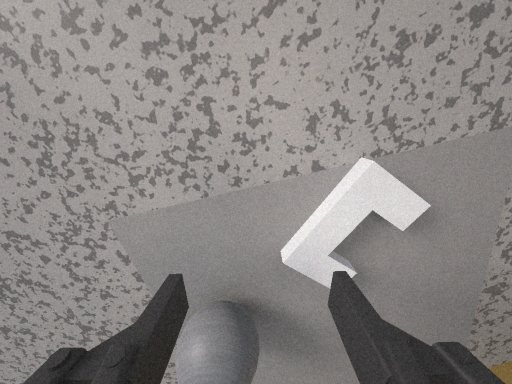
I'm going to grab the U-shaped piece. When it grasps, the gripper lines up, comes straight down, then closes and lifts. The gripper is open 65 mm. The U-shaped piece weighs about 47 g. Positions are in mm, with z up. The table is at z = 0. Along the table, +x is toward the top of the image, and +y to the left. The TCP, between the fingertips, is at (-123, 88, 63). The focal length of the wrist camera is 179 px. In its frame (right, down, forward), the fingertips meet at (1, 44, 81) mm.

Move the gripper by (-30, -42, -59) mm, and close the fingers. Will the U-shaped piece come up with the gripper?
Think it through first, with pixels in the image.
Open fingertips: (268, 256) and (348, 254)
Their height above the table: 5 mm
Way in: a finger hits the U-shaped piece at (352, 273).
Answer: No
